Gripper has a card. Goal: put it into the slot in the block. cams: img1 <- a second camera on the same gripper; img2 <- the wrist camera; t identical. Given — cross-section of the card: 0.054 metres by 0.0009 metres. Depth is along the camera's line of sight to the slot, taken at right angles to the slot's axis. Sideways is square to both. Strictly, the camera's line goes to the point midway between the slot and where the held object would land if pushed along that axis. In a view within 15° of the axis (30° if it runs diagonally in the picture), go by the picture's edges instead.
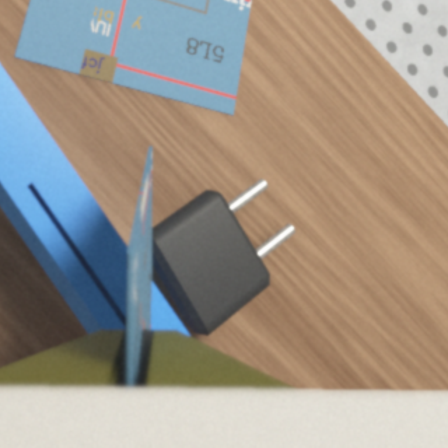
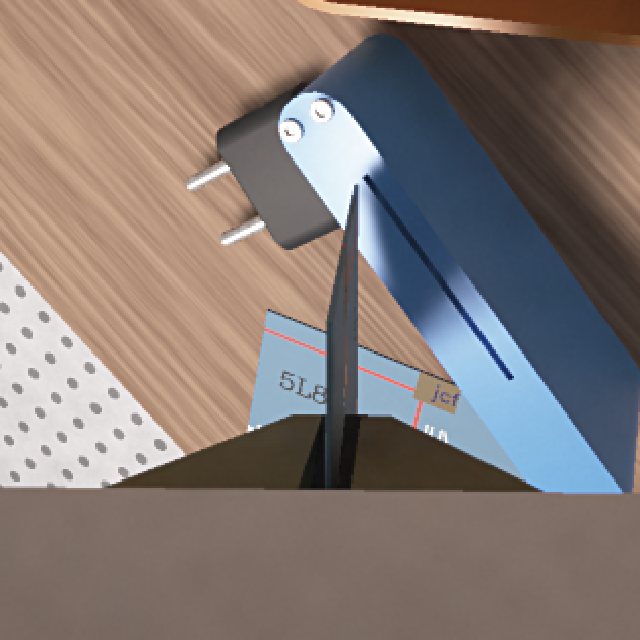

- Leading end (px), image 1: [150, 245]
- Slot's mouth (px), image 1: [86, 265]
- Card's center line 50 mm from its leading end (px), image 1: [141, 327]
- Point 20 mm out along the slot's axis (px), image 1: [102, 269]
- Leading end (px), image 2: [355, 310]
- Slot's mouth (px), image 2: [438, 277]
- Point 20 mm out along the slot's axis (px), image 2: [411, 333]
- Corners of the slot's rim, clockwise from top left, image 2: [363, 179], [369, 175], [513, 375], [506, 378]
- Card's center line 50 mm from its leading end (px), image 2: [344, 416]
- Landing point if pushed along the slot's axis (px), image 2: [370, 286]
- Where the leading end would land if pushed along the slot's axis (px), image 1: [140, 244]

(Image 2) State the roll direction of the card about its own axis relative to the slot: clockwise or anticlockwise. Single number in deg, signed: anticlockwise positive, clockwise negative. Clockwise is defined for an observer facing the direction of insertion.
-35

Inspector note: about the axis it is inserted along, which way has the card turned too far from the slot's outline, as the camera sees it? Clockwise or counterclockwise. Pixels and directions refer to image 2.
clockwise

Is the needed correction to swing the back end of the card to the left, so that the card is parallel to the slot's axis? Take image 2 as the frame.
Yes

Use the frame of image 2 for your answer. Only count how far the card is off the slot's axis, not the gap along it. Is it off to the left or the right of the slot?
left

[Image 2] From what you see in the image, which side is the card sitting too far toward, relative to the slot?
The left

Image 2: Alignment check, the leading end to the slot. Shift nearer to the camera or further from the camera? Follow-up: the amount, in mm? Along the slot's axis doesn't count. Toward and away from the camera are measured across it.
Nearer, 11.5 mm

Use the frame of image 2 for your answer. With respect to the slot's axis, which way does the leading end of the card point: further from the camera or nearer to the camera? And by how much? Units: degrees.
Further, 23 deg

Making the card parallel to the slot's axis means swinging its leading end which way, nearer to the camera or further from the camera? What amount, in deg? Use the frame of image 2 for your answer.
Nearer, 23 deg
